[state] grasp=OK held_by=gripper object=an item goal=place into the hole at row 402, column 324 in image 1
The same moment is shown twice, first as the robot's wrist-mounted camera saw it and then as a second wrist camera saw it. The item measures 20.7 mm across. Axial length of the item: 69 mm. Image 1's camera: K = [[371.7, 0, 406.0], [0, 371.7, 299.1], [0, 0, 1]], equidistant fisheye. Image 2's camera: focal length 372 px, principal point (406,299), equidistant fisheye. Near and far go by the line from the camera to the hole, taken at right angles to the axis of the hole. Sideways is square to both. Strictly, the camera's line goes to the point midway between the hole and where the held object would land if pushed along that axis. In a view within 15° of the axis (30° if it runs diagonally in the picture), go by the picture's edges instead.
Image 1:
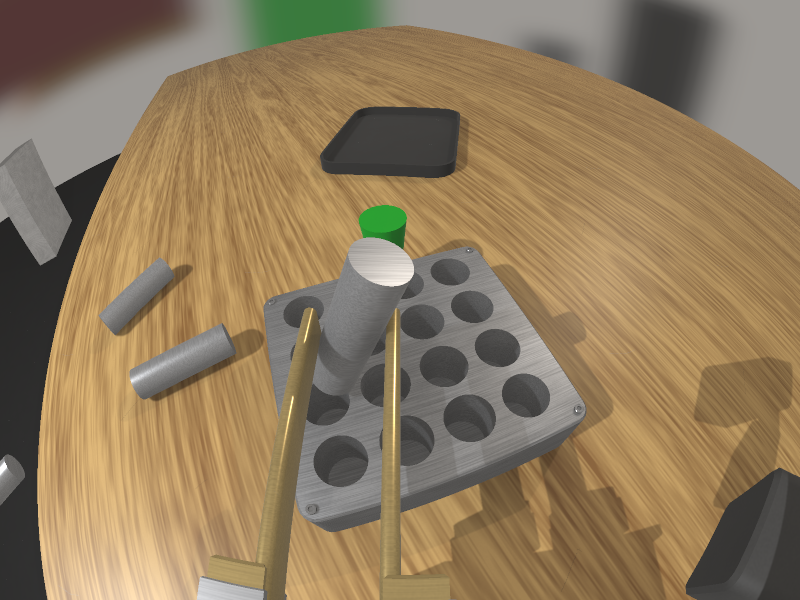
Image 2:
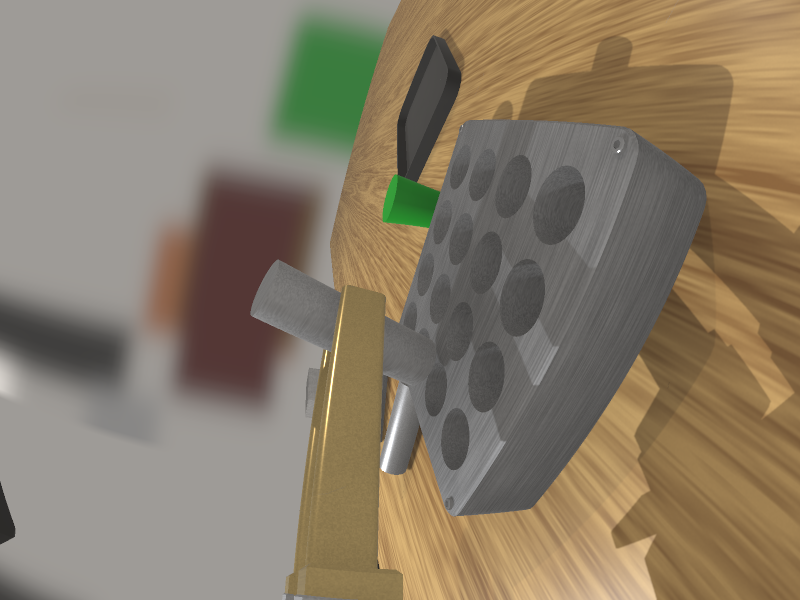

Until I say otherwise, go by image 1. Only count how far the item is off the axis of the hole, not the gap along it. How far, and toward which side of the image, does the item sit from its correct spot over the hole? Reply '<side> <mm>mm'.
right 8mm
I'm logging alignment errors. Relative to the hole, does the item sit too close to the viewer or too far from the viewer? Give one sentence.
It sits too far from the viewer.
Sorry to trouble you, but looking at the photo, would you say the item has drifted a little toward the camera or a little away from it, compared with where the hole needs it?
away
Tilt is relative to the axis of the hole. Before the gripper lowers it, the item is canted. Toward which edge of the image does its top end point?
Right
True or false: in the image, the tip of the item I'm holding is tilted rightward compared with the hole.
False
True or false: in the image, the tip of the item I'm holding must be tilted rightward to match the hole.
True
